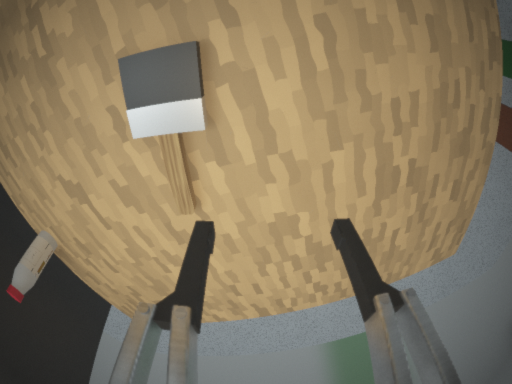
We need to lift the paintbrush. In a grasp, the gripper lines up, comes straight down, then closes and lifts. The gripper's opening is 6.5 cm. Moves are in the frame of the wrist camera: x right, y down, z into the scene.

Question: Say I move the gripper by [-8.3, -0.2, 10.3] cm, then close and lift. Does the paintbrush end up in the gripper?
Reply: Yes.
